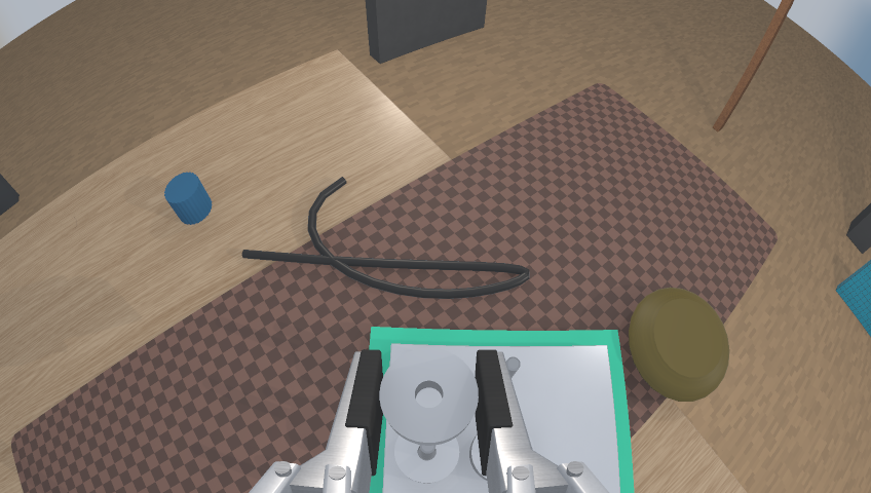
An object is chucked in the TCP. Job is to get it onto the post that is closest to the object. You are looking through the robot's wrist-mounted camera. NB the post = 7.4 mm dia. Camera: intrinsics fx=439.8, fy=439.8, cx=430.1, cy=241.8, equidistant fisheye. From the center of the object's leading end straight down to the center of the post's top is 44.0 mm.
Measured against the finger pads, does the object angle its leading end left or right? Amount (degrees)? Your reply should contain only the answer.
0 degrees
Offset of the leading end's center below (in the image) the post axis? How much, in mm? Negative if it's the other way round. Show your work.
Leading end at (428, 400), post at (427, 445)
Gap along the axis ≈ 44.0 mm
Pushed straight on, it lands at (427, 418)
Its miss has a component of 27.3 px up in the image
Scale that way ≈ 2.06 px/mm
Offset = 27.3 / 2.06 = 13.3 mm
Answer: -13.3
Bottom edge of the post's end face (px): (427, 451)
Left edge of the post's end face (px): (421, 445)
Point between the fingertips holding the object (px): (428, 376)
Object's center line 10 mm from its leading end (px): (428, 395)
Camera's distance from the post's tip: 21.1 cm
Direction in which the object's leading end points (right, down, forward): [0.00, 0.52, 0.85]
